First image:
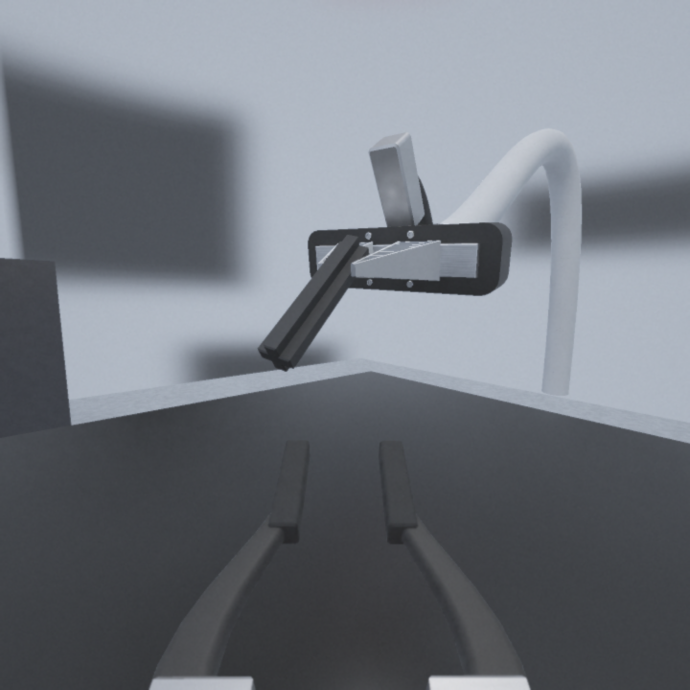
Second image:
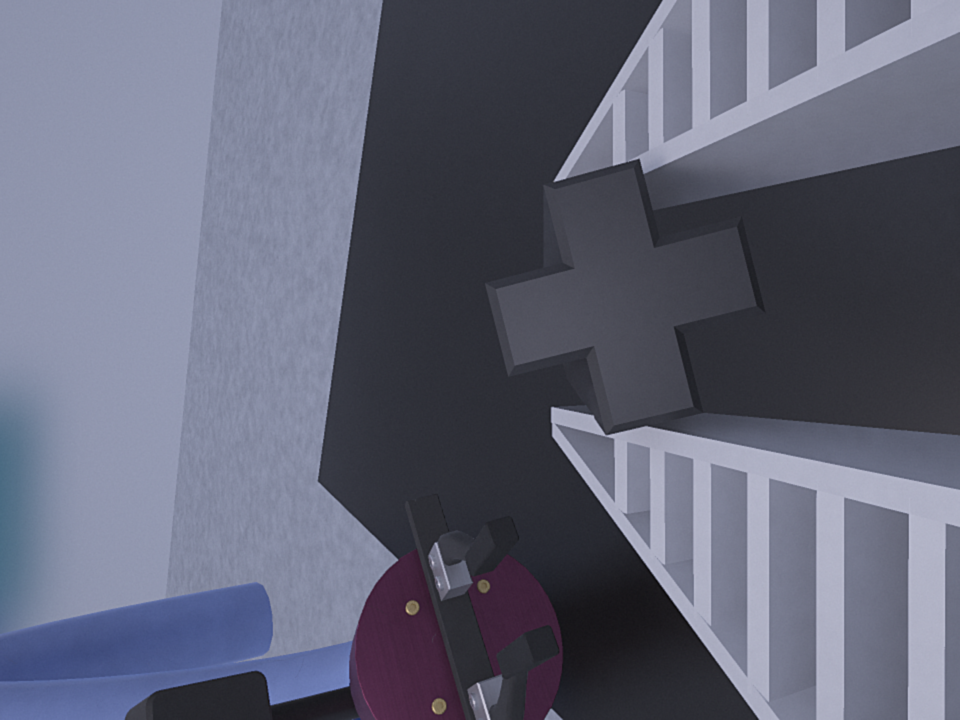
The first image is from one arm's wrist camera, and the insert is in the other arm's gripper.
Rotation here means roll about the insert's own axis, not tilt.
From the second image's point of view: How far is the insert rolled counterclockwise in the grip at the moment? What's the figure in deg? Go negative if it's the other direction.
13
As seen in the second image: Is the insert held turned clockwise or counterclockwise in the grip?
counterclockwise
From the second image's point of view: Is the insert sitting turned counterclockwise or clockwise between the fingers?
counterclockwise
